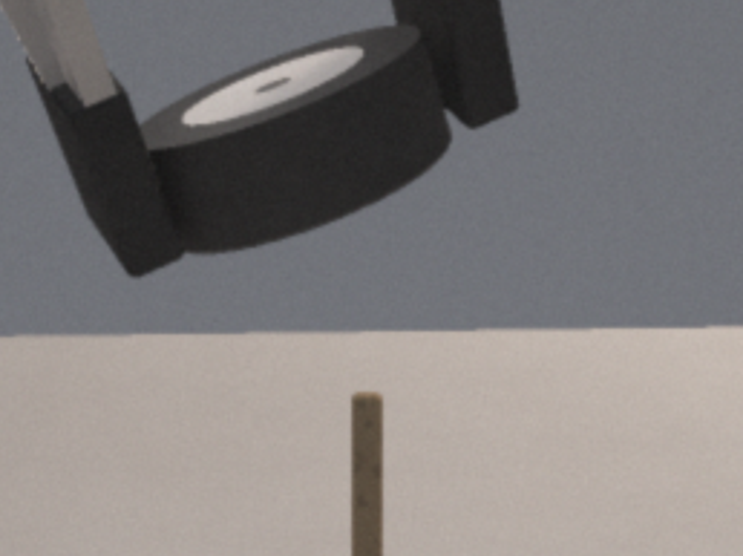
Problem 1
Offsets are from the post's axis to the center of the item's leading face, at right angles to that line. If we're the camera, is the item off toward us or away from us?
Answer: toward us

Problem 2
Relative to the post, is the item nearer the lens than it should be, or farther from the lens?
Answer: Nearer

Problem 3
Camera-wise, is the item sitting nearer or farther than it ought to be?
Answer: nearer

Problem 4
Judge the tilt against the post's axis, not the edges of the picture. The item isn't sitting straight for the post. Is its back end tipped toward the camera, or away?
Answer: Toward

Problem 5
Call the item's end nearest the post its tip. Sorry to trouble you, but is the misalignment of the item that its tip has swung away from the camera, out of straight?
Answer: Yes

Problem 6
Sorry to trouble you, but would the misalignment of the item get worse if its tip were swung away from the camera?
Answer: Yes

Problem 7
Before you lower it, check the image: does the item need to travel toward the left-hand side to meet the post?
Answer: No

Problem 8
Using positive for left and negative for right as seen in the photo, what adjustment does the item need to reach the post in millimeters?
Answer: -7.8 mm

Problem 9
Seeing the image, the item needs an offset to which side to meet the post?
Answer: The right

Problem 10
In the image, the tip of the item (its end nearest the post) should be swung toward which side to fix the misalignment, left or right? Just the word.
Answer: left

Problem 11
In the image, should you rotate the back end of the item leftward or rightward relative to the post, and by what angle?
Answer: Rightward, 19.3°
